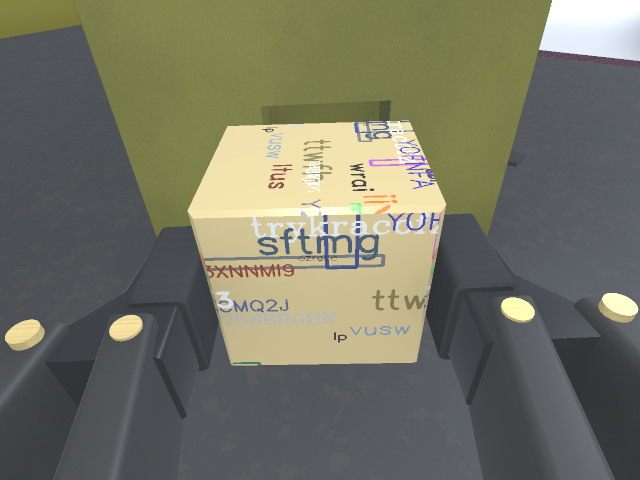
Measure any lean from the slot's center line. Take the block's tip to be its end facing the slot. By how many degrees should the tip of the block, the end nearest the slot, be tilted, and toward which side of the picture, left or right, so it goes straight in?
2.0° to the left
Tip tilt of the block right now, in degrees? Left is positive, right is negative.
-2.0°
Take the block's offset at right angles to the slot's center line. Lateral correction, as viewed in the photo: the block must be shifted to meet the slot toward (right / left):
Right
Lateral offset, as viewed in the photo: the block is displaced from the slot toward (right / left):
Left
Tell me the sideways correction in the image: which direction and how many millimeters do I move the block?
Right, 3 mm
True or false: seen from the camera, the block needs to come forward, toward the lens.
False
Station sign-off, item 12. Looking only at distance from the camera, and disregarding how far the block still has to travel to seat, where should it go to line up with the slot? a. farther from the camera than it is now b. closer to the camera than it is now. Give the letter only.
a
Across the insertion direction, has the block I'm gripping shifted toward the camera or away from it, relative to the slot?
It has shifted toward the camera.
